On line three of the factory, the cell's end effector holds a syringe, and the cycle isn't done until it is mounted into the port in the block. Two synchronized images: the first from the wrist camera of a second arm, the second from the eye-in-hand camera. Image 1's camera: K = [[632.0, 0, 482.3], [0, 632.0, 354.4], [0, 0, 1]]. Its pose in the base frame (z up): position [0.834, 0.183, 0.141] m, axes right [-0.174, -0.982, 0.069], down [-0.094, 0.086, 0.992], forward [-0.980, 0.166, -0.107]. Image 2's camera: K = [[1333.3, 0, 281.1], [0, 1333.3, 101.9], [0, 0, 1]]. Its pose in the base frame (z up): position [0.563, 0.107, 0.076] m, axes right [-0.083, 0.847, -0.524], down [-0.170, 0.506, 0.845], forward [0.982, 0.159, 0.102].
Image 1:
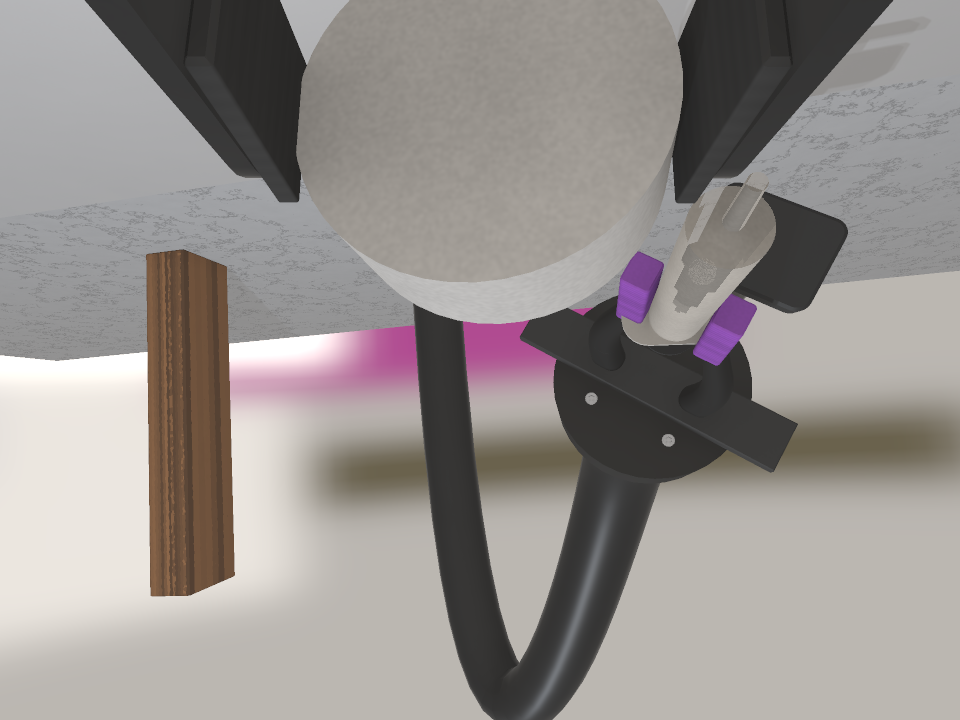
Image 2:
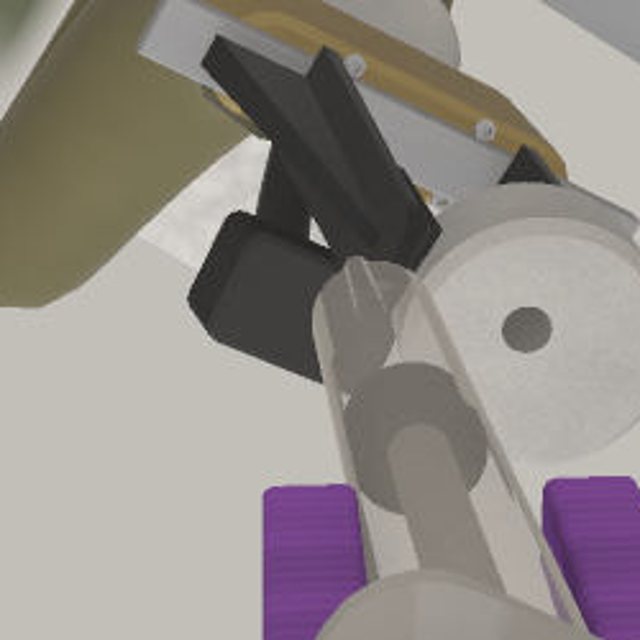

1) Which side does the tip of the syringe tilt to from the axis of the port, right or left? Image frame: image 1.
Right

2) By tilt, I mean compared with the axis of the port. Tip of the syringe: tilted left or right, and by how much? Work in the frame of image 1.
Right by 2°

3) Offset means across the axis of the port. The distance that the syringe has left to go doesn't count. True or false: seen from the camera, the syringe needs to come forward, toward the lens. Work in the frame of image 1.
True

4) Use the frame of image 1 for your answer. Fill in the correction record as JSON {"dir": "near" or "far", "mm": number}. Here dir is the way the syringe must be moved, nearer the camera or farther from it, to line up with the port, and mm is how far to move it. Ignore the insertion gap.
{"dir": "near", "mm": 7.2}

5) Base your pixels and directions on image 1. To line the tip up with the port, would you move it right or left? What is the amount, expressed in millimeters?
Left, 31.2 mm

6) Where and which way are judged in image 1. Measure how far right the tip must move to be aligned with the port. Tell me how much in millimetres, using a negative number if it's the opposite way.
-31.2

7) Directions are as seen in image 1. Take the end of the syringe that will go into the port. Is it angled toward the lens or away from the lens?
Toward the lens

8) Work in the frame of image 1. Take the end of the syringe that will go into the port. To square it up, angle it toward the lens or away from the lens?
Away from the lens
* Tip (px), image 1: (757, 181)
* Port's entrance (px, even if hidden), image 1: (530, 158)
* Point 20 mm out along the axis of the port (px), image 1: (544, 222)
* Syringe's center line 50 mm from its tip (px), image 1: (700, 275)
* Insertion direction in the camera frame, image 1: [-0.18, -0.22, -0.96]
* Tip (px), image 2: (355, 266)
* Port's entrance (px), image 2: (527, 329)
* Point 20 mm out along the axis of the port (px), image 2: (554, 394)
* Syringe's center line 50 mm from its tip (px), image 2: (413, 437)
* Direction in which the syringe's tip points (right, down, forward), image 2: [-0.06, -0.22, 0.97]
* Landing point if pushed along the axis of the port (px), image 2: (349, 226)
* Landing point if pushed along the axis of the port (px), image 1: (785, 124)
